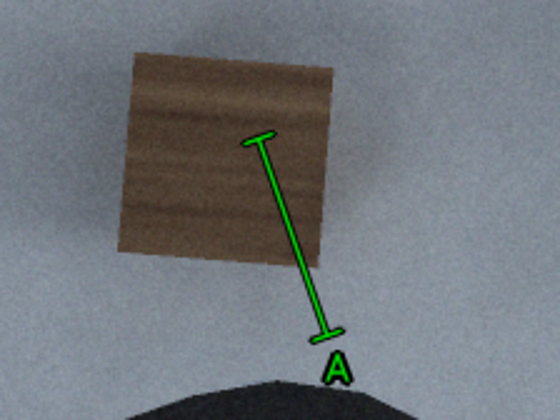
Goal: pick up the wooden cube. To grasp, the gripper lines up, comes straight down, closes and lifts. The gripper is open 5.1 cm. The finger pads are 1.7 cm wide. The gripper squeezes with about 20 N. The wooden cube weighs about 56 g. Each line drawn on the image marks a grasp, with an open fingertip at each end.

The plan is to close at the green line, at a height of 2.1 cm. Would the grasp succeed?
No
